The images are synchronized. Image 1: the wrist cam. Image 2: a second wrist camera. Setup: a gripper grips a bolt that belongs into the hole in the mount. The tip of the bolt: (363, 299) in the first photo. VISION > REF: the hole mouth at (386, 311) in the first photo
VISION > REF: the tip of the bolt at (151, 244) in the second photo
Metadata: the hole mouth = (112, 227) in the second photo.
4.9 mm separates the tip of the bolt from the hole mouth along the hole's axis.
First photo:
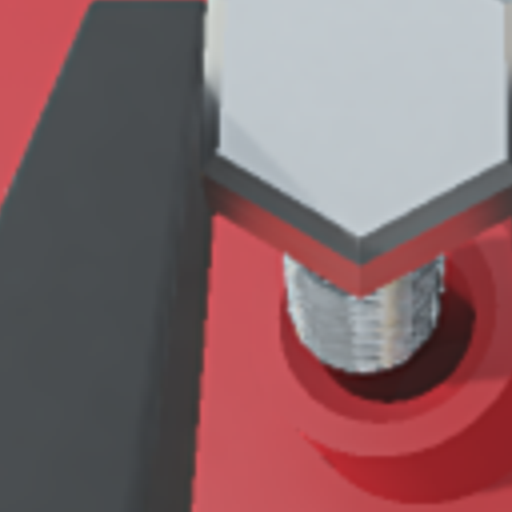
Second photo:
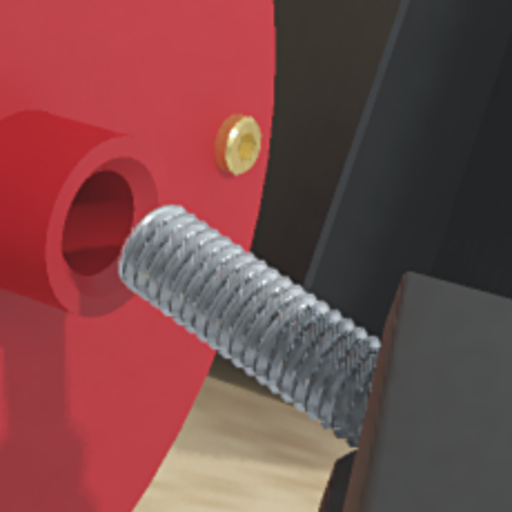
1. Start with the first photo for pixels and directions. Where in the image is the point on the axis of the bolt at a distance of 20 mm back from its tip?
(363, 187)
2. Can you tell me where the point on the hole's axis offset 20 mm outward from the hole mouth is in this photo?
(286, 176)
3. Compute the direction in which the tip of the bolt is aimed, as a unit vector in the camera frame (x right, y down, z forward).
[0.00, 0.44, 0.90]
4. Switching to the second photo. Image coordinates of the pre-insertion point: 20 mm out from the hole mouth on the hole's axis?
(314, 291)
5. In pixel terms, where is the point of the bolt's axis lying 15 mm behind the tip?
(289, 340)
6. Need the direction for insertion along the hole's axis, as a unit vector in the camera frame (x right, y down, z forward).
[-0.88, -0.26, 0.39]
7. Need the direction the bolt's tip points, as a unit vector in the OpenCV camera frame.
[-0.79, -0.50, 0.36]
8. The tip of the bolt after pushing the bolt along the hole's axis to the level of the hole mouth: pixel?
(105, 230)
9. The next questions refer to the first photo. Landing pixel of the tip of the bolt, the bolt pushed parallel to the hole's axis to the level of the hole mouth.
(385, 328)
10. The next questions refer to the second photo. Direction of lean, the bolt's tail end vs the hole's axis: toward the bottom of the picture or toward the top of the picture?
down
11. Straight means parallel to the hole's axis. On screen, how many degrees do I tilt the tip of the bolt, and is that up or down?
15°, down
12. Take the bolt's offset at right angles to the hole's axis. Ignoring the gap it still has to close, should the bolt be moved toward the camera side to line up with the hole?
No
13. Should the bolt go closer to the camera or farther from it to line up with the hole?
Farther
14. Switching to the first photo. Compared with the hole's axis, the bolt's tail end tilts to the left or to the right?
right
